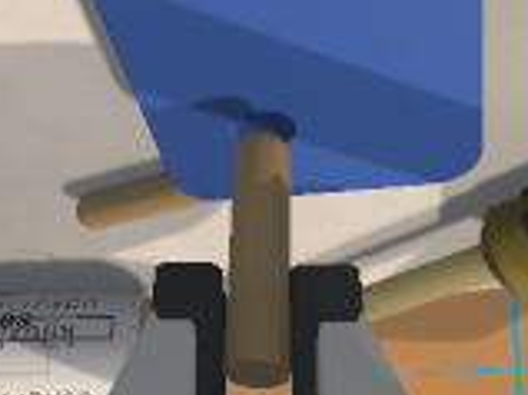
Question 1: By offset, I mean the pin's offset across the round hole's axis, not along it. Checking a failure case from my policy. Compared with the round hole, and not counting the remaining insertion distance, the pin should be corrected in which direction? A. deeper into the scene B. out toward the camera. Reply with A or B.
A
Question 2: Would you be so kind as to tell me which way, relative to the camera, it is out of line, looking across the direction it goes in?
Toward the camera
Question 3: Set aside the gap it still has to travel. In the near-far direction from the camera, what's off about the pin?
It's too near the camera.
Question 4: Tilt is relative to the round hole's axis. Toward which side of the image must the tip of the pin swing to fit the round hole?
Left
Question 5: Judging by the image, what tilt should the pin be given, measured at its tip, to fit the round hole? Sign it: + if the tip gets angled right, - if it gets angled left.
-2°
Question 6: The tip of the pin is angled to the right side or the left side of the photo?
It is angled to the right side.
